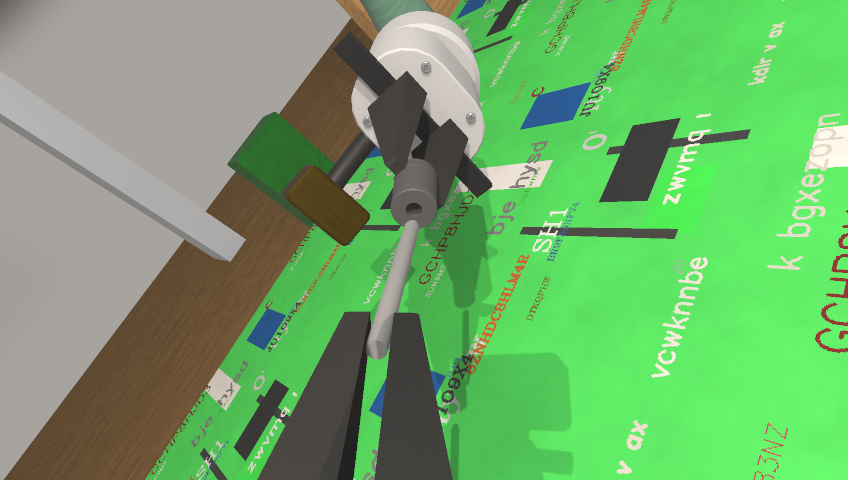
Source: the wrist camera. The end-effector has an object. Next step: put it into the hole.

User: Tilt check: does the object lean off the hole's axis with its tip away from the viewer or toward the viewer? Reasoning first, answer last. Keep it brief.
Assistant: If it were straight, the object would be seen about 32° from end-on
It's seen about 25° from end-on
Its back end leans 32 - 25 = 7° toward the viewer, so its tip points away from the viewer
Answer: away

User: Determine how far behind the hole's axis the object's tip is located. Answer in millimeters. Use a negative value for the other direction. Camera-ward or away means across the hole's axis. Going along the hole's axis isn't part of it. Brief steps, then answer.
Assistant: Tip at (412, 223), hole at (413, 209)
Gap along the axis ≈ 11.4 mm
Pushed straight in, it lands at (413, 207)
Its miss has a component of 2.7 px toward the viewer
Scale that way ≈ 2.41 px/mm
Offset = 2.7 / 2.41 = 1.1 mm
Answer: -1.1

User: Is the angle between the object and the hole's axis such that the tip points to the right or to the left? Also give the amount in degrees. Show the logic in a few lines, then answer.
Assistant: Tip at (412, 223)
50 mm back along its center line: (389, 304)
If it were straight, that would be at (407, 326)
The difference has a component of 18.7 px to the left
At about 3.94 px/mm, that's 18.7 / 3.94 = 4.7 mm
Its back end leans asin(4.7 / 50) = 5° that way, so its tip points to the right
Answer: 5° right
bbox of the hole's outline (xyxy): [405, 202, 422, 217]
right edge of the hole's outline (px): (422, 210)
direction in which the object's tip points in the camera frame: [0.09, -0.44, 0.90]
